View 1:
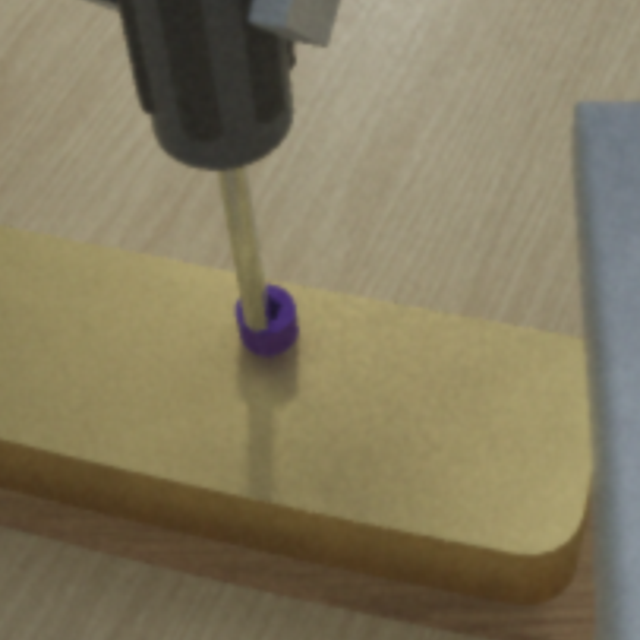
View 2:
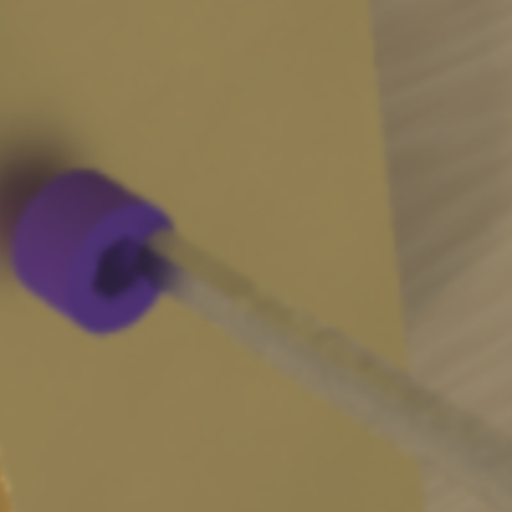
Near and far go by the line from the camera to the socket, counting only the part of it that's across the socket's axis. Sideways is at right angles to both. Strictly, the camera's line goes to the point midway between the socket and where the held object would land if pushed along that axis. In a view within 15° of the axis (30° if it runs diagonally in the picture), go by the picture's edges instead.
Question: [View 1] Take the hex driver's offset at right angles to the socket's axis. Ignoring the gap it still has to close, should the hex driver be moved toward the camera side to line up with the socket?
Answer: No

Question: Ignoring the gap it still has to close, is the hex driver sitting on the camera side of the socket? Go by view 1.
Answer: Yes

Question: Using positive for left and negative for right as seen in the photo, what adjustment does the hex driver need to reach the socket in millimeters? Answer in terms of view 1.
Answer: -1.4 mm

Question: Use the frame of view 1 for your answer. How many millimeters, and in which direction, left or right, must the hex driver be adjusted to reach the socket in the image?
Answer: 1.4 mm, right

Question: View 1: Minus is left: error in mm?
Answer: -1.4 mm
